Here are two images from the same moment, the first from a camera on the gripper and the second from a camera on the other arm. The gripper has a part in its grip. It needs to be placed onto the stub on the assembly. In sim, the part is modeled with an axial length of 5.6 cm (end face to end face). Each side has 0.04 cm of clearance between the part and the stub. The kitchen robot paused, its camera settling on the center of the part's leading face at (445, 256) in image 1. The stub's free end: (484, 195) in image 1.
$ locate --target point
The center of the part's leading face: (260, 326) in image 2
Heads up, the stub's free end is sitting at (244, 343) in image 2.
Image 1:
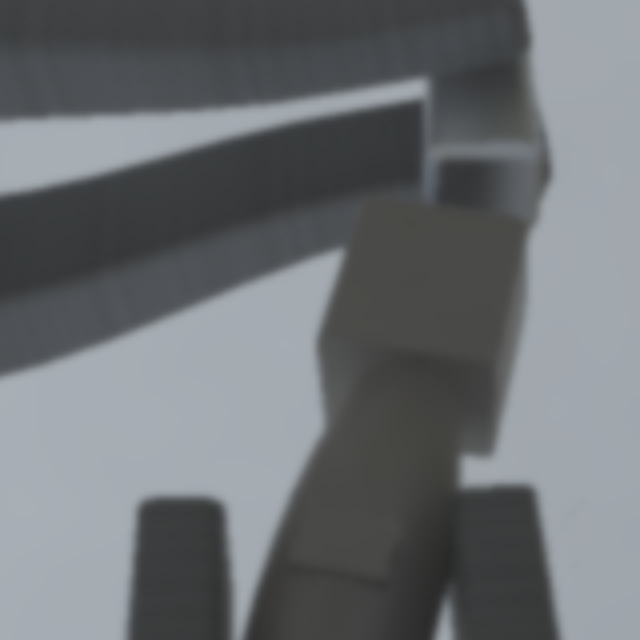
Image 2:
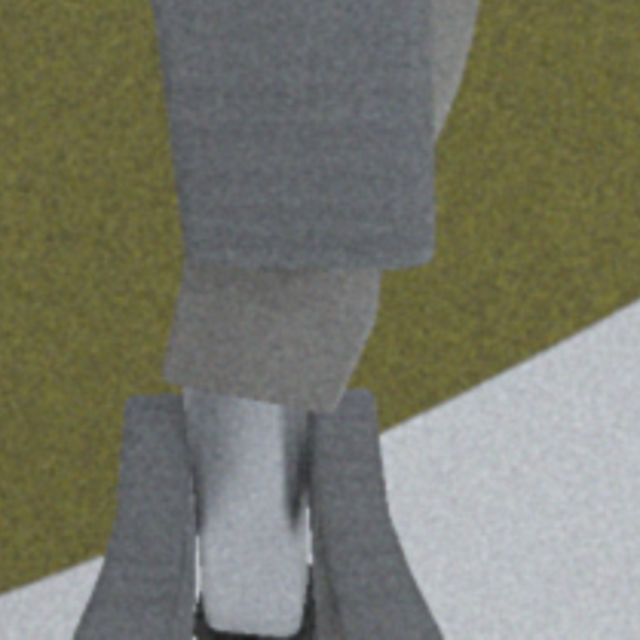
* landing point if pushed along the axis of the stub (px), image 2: (262, 373)
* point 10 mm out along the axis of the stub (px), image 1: (488, 265)
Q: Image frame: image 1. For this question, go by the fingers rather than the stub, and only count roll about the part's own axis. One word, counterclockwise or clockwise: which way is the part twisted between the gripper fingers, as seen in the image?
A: counterclockwise
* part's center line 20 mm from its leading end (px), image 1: (395, 439)
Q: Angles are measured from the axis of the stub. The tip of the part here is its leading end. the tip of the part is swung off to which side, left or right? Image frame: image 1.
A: right
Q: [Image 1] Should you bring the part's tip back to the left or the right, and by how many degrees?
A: The left, 13°
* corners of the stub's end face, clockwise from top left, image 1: (437, 158), (533, 157), (528, 231), (435, 231)
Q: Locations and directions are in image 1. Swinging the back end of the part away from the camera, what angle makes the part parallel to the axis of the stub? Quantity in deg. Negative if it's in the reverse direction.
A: -11
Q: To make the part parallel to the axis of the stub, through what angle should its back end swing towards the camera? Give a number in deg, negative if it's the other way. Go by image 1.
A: 11
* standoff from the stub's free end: 6.3 mm
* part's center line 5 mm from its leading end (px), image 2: (269, 298)
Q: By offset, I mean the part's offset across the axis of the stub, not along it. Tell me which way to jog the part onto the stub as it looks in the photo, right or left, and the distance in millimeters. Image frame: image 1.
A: Right, 3.7 millimeters
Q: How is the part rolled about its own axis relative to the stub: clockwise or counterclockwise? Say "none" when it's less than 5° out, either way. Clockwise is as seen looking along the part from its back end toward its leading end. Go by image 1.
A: none
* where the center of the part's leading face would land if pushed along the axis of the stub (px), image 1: (444, 213)
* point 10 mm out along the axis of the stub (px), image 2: (240, 267)
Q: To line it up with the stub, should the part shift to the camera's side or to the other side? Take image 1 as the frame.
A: the camera's side
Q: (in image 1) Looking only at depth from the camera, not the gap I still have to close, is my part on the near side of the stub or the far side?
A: It's on the far side.
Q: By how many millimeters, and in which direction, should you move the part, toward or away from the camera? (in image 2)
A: 3.9 mm away from the camera
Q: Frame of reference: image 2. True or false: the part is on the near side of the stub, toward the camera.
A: True
